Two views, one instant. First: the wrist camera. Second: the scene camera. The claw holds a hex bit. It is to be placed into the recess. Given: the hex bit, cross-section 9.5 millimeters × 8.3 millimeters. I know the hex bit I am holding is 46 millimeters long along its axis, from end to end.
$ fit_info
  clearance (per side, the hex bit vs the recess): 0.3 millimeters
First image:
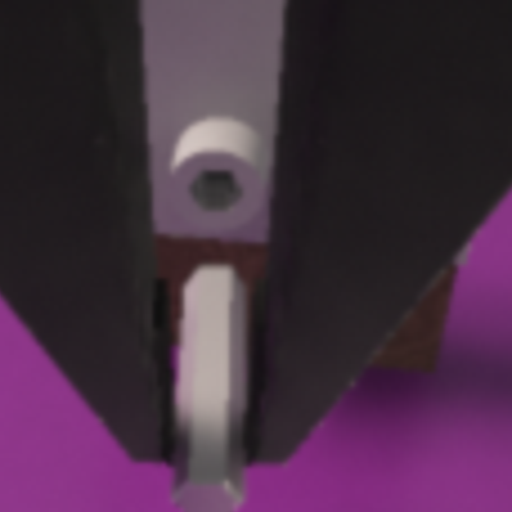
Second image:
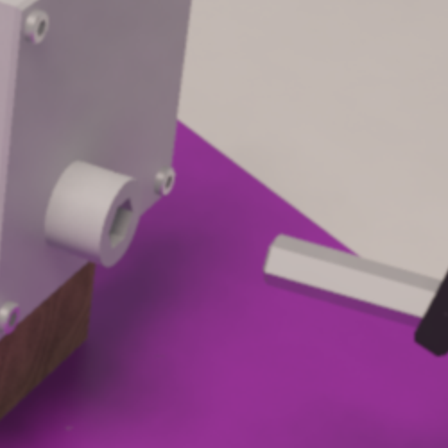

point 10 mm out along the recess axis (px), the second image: (169, 239)
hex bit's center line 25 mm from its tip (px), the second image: (403, 296)
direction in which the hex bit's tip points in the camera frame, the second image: [-0.89, -0.26, 0.38]
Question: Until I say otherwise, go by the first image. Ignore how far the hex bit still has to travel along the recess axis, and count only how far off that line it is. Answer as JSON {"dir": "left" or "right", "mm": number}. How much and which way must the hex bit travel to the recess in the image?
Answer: {"dir": "left", "mm": 2.7}
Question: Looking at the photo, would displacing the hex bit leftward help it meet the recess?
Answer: Yes
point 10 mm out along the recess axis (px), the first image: (210, 222)
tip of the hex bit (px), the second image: (270, 258)
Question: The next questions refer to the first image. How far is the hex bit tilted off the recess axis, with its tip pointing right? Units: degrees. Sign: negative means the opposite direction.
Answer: -5
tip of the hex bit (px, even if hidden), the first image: (215, 285)
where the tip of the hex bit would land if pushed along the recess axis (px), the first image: (232, 187)
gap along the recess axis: 29.0 mm
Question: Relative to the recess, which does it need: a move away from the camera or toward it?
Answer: away
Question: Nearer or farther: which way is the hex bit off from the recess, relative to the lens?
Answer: Nearer
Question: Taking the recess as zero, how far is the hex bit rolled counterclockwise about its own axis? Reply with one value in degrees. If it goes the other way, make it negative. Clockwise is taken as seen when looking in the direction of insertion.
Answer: 2
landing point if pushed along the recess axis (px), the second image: (128, 211)
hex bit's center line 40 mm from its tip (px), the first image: (208, 470)
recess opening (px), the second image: (120, 222)
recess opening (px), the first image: (216, 191)
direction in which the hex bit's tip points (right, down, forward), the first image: [0.03, -0.76, 0.65]
